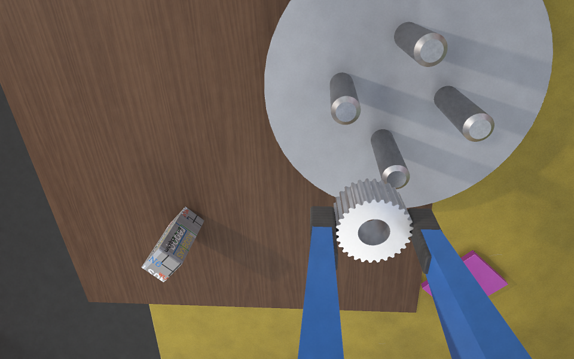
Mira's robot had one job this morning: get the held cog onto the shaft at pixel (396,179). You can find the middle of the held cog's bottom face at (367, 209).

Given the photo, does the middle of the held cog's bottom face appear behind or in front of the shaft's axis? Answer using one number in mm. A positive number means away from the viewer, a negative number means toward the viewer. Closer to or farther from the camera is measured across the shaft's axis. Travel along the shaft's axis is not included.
+5.6
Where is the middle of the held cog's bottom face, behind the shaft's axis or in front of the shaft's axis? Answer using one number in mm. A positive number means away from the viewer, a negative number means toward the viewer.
+5.6
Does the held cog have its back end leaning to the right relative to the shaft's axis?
yes
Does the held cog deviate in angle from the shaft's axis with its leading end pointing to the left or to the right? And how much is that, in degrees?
left, 2.6°
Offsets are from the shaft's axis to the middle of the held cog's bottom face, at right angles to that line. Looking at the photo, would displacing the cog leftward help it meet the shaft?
No
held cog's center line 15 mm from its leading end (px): (372, 228)
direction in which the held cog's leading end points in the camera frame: [0.04, -0.46, 0.89]
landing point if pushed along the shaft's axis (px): (365, 198)
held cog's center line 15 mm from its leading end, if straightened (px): (371, 228)
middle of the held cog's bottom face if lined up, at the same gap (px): (400, 189)
